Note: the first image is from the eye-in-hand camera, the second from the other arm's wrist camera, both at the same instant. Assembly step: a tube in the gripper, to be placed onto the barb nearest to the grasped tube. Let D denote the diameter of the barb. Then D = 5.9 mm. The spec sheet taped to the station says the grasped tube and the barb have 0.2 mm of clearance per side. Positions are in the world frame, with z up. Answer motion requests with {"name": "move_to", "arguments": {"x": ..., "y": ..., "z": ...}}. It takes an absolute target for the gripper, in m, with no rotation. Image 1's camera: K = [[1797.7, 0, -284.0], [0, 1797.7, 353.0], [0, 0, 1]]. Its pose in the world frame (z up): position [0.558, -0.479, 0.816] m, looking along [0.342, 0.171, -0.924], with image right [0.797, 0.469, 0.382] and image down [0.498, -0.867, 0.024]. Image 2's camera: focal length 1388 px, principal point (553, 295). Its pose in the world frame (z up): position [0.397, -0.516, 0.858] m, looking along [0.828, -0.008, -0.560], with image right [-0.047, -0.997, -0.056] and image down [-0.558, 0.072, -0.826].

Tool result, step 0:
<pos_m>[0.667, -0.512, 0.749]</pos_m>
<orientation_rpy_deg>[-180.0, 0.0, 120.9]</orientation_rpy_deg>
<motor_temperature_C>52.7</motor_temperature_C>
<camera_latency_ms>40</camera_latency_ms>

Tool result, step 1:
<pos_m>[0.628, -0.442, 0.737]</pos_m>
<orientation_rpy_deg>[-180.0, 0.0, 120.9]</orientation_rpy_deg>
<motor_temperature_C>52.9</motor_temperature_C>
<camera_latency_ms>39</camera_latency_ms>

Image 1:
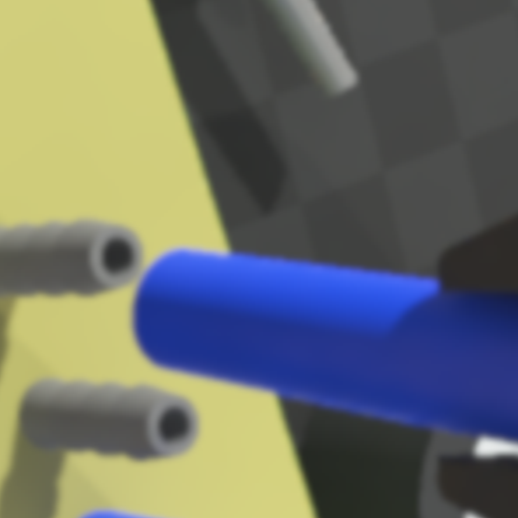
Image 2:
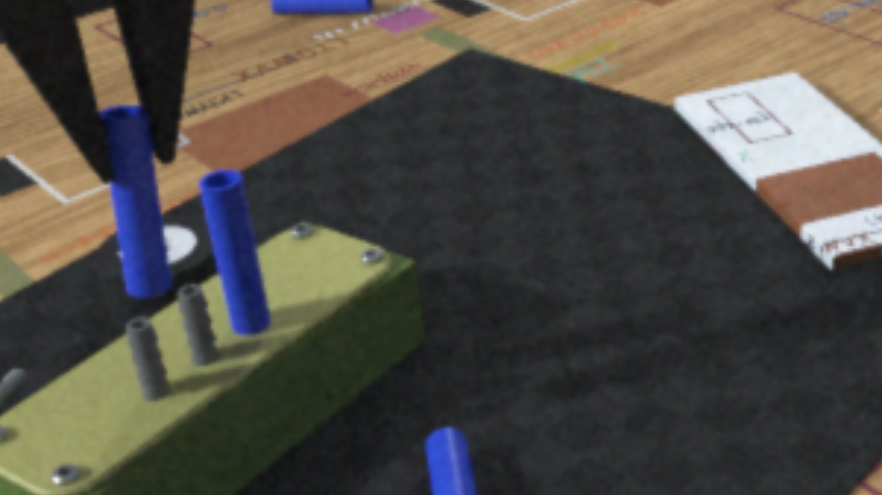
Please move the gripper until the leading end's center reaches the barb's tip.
{"name": "move_to", "arguments": {"x": 0.626, "y": -0.439, "z": 0.730}}
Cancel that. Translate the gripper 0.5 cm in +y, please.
{"name": "move_to", "arguments": {"x": 0.628, "y": -0.437, "z": 0.737}}
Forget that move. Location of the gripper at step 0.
[0.667, -0.512, 0.749]
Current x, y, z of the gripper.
[0.628, -0.442, 0.737]
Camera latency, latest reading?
39 ms
